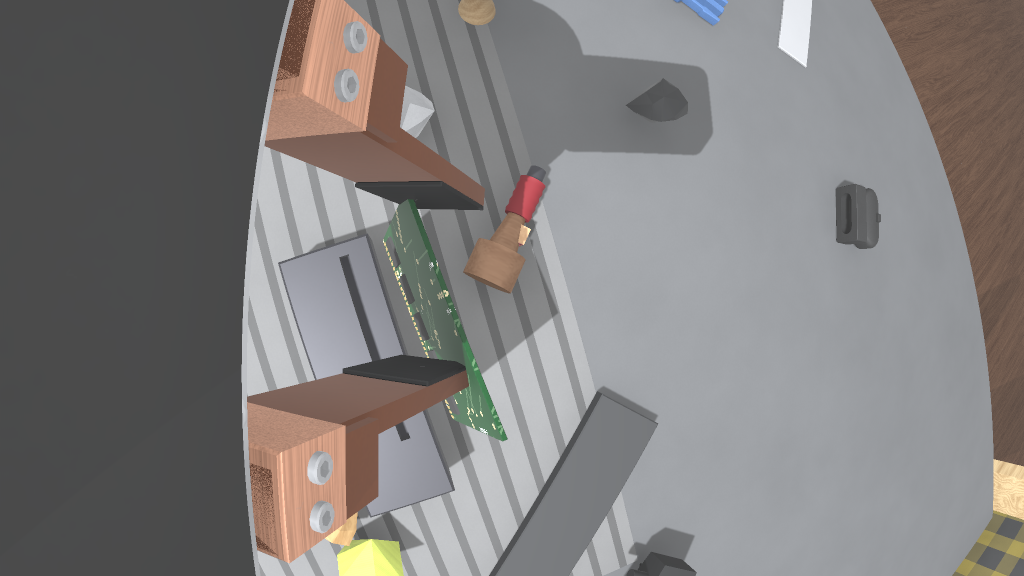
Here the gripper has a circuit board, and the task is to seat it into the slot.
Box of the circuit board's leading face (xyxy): [383, 243, 454, 415]
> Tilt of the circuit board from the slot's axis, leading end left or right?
Left
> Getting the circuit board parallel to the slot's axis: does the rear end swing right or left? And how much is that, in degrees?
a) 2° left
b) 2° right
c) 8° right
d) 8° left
d
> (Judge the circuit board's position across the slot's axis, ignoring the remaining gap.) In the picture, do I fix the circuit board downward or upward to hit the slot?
Fix it downward in the picture.
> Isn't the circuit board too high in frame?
Yes
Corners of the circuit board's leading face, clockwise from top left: (383, 244), (387, 243), (454, 413), (450, 415)
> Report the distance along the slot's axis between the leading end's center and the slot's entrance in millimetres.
Unclear when looking along the axis: probably 0 to 7 mm. A side view would settle it.
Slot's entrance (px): (373, 349)
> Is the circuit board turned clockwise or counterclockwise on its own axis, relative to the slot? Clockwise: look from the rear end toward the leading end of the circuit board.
Counterclockwise
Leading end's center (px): (418, 329)
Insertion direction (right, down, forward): [-0.21, 0.01, 0.98]
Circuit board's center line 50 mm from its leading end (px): (447, 318)
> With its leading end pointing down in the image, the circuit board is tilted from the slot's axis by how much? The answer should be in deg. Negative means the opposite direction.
8
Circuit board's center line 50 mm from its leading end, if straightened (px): (423, 342)
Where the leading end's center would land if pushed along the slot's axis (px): (418, 329)
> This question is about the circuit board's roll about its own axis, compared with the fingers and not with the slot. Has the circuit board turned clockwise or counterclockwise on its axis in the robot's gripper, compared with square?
Counterclockwise
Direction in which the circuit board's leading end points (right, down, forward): [-0.35, 0.14, 0.93]
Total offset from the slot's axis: 19 mm
